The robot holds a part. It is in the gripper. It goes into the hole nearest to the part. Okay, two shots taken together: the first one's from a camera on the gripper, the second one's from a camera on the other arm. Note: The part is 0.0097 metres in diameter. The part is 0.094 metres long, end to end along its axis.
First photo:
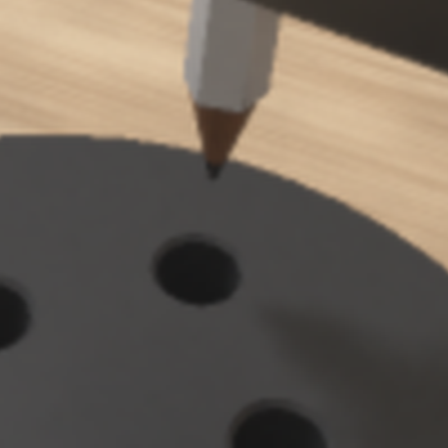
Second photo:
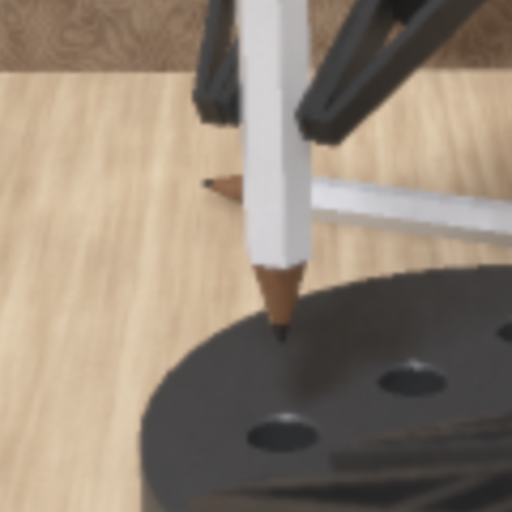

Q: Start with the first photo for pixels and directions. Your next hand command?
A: It's lined up and straight, so push it straight in.
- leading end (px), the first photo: (213, 177)
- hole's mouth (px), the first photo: (199, 268)
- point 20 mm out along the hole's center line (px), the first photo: (220, 141)
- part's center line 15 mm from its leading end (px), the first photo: (227, 72)
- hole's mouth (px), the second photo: (282, 432)
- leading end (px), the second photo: (281, 341)
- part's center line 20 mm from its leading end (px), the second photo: (277, 208)
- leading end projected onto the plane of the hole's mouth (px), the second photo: (282, 433)
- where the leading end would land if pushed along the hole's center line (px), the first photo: (198, 268)
